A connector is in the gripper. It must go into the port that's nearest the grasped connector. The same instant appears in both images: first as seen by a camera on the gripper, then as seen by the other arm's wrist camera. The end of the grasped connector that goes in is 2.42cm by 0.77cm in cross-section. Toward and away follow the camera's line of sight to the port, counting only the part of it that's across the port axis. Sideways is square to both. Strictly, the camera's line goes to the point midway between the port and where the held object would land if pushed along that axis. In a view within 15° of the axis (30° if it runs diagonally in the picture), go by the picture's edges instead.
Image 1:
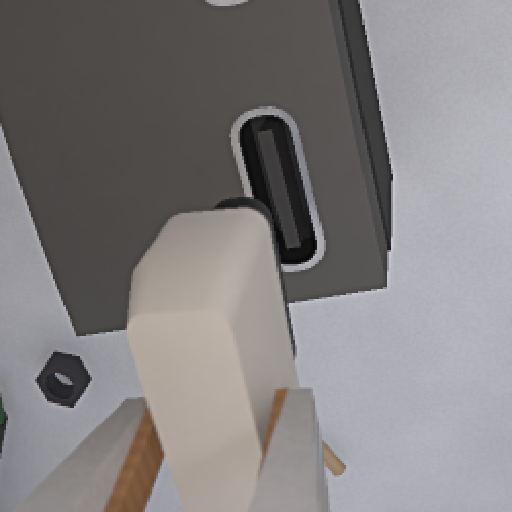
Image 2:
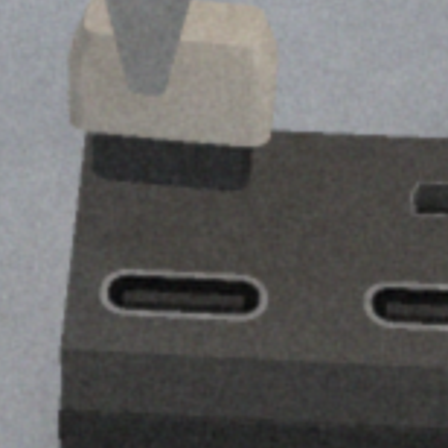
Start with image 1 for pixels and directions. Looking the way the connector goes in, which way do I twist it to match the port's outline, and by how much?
Counterclockwise, 5°
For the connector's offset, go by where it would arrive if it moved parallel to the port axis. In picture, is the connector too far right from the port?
Yes
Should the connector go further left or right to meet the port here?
left
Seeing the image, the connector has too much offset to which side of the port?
The right
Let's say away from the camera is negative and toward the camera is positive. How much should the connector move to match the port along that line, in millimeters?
+2 mm
